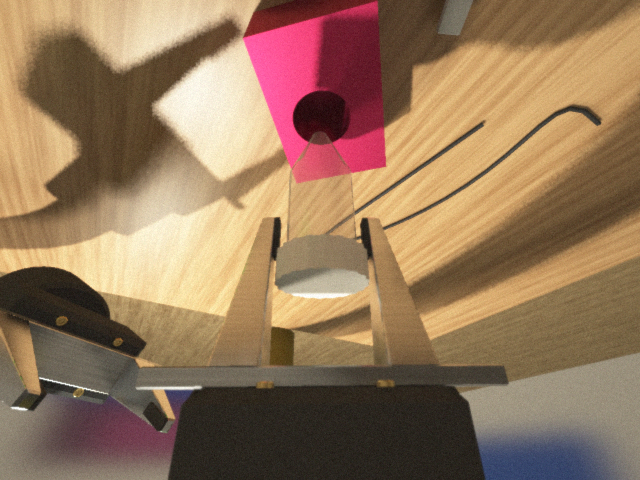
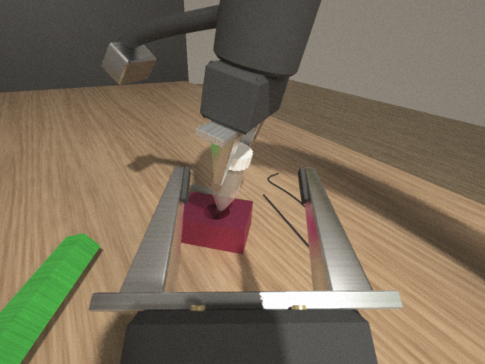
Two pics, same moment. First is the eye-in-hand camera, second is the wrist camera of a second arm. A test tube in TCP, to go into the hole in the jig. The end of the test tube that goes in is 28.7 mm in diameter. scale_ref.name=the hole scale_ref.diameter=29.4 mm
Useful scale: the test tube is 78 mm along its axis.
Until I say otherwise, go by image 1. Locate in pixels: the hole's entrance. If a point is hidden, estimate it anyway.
[321, 119]

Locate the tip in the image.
[319, 136]

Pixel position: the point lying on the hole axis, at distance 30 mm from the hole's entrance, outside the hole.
[323, 155]

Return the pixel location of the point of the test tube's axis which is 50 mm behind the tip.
[321, 222]

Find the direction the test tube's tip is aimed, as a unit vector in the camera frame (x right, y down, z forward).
[-0.01, -0.88, 0.47]

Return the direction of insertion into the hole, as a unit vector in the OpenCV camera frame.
[-0.02, -0.78, 0.63]

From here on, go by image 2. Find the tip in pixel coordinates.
[220, 208]

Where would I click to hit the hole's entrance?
[216, 211]

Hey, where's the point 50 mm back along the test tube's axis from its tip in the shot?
[228, 172]

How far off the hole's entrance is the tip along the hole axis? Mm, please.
6.7 mm

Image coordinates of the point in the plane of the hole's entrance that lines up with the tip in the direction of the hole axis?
[220, 213]

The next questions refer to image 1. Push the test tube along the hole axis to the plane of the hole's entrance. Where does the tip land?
[319, 129]

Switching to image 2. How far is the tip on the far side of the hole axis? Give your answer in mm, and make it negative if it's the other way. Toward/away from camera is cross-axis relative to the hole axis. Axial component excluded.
-3.4

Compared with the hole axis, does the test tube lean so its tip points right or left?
left

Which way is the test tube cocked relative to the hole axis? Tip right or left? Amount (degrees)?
left, 9.3 degrees

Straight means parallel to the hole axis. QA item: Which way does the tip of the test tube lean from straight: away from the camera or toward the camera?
The tip leans 5.6° away from the camera.

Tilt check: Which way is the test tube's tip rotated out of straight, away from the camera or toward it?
The tip is rotated 5.6° away from the camera.

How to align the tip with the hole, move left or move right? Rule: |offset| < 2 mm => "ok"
left

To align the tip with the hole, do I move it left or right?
left

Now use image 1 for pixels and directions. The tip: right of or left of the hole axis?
left

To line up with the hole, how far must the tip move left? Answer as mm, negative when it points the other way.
-1.2
